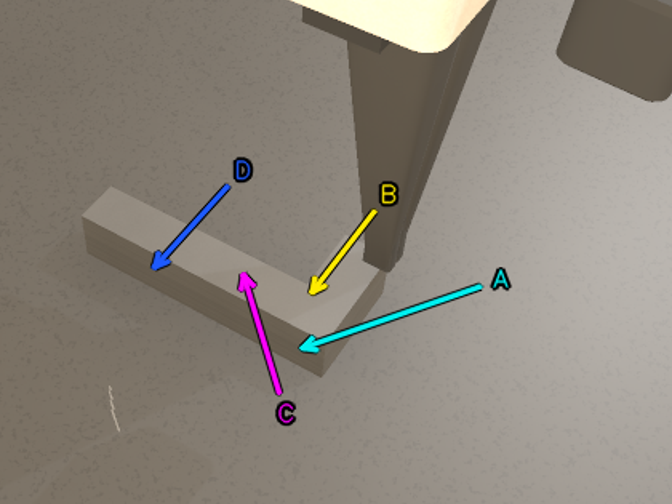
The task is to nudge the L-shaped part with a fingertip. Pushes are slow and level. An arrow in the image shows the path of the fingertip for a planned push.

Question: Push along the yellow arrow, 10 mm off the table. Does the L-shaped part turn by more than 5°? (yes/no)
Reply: yes
